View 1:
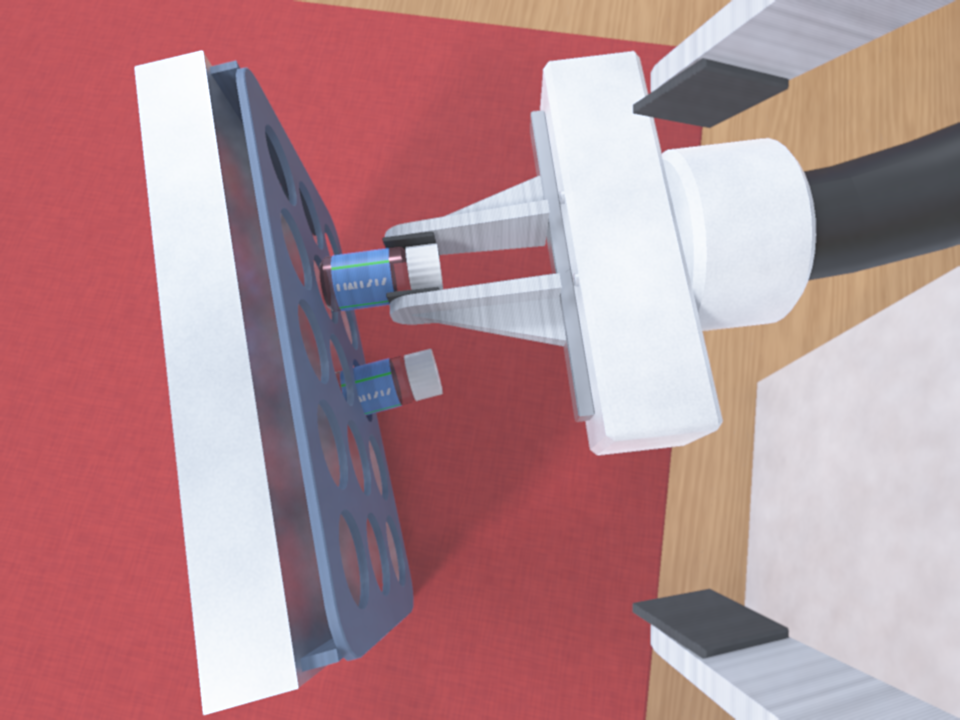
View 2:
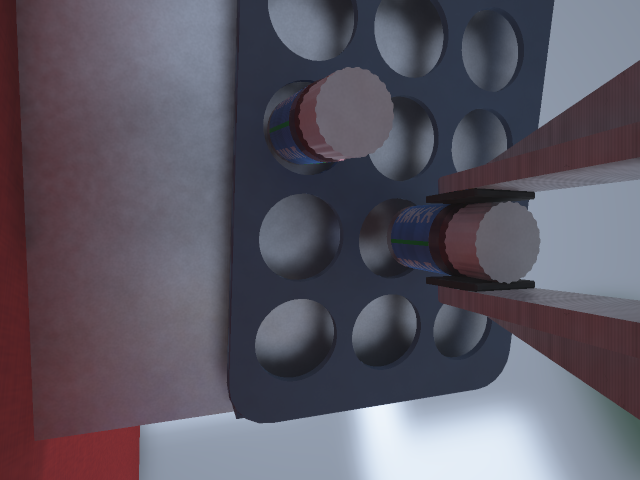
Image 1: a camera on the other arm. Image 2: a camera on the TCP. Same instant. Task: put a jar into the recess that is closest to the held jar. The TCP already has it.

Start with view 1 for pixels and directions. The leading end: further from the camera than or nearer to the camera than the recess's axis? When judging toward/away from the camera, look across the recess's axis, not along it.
nearer

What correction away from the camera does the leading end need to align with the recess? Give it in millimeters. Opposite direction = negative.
6
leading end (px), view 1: (325, 285)
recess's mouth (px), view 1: (326, 289)
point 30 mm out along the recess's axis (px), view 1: (398, 271)
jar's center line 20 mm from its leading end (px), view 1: (376, 278)
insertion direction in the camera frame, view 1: [-0.97, 0.25, -0.04]
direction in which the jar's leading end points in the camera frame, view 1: [-0.99, 0.14, -0.04]
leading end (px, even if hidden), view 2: (411, 236)
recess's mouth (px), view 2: (395, 238)
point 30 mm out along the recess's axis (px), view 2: (450, 254)
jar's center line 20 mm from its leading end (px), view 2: (445, 238)
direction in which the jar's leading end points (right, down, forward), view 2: [-0.33, -0.04, 0.94]
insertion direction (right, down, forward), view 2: [-0.36, -0.15, 0.92]
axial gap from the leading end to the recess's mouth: 1 mm
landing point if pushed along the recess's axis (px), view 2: (409, 236)
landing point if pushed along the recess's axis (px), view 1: (322, 286)
